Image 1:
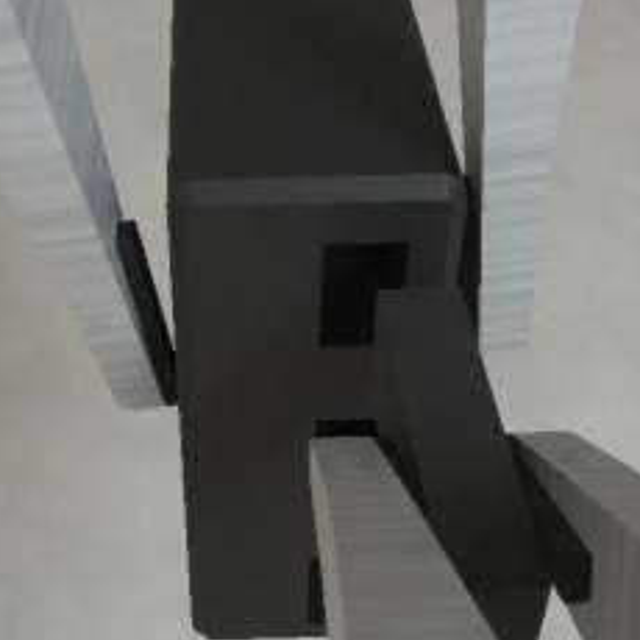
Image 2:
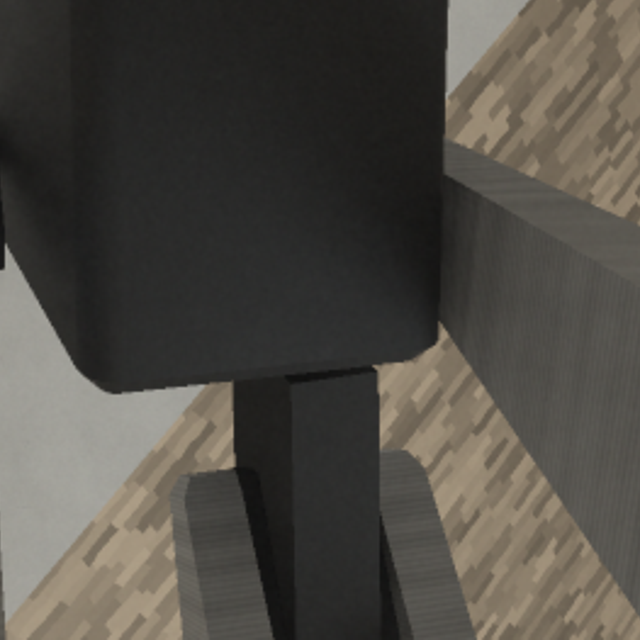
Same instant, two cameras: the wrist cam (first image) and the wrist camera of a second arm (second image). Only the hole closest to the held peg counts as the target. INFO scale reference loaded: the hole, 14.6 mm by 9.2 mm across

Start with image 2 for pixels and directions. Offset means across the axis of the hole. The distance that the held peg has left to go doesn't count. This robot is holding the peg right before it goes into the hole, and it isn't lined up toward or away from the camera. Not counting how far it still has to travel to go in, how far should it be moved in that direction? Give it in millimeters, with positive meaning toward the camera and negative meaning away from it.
+4.0 mm

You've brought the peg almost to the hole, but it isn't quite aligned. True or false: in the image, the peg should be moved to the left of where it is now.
True

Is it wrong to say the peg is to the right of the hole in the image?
No

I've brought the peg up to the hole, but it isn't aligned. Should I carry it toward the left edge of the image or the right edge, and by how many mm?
The left edge, 3.7 mm
